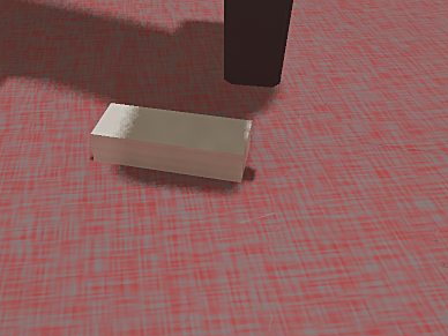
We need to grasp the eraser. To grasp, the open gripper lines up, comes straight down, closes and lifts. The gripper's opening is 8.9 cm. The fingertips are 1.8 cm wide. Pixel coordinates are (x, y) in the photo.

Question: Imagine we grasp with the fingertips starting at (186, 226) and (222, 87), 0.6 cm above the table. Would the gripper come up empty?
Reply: No
